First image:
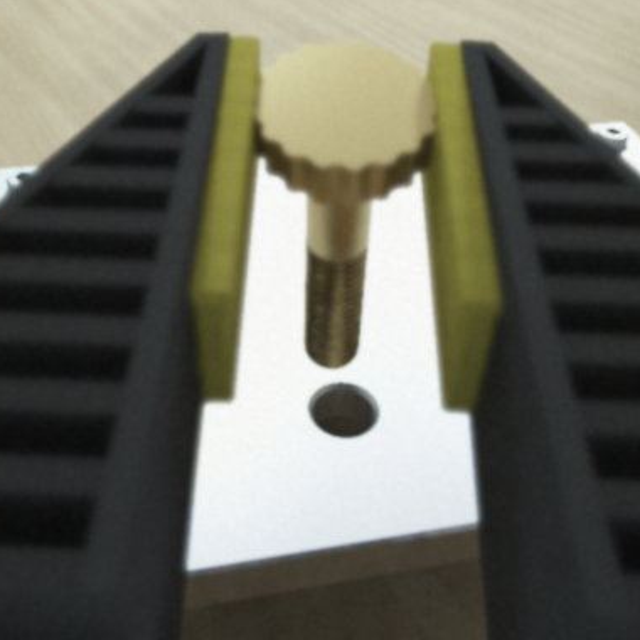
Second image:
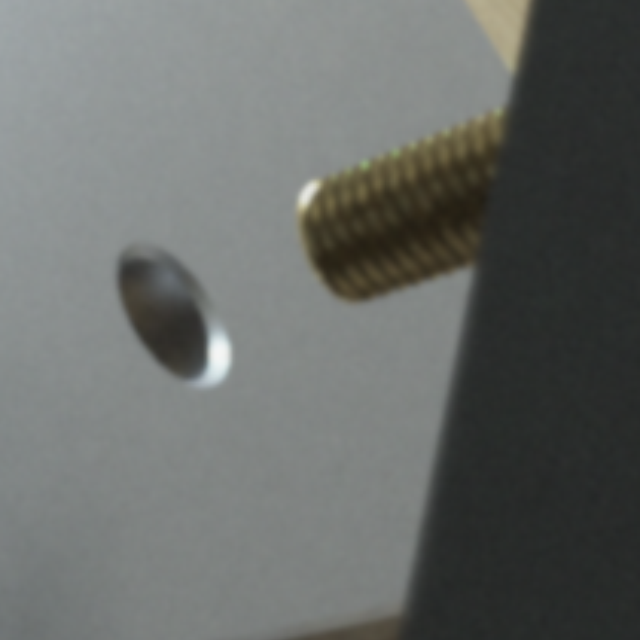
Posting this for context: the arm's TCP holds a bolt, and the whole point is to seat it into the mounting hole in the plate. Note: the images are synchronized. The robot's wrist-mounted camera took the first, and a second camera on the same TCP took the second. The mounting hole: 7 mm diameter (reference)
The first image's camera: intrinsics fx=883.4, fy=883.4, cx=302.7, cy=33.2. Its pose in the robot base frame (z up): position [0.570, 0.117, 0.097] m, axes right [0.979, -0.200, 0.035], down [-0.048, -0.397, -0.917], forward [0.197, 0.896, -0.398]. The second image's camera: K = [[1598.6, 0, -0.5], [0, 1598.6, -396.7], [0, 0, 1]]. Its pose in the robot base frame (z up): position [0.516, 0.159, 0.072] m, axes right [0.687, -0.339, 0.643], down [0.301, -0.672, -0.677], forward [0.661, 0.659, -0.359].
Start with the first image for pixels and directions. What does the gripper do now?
Swing the bolt's back end 15 deg to the far side, pivoting on its tip. Shift the bolt 1.7 mm right and 3.7 mm to the far side. Then guide it straight in.
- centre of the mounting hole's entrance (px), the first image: (343, 409)
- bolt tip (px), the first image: (331, 345)
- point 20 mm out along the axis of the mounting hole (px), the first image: (354, 260)
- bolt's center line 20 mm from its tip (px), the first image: (338, 214)
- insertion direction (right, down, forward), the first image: [-0.04, 0.92, 0.40]
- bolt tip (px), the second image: (334, 243)
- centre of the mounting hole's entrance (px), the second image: (172, 312)
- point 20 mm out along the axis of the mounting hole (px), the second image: (446, 104)
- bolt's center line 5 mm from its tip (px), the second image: (415, 213)
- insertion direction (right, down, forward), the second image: [-0.64, 0.68, 0.36]
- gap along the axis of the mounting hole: 12.3 mm
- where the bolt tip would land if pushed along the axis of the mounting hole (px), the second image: (164, 369)
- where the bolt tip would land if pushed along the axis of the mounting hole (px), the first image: (325, 435)
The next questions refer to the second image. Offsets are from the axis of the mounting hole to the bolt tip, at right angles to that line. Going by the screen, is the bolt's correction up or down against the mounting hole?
The correction is up on the screen.
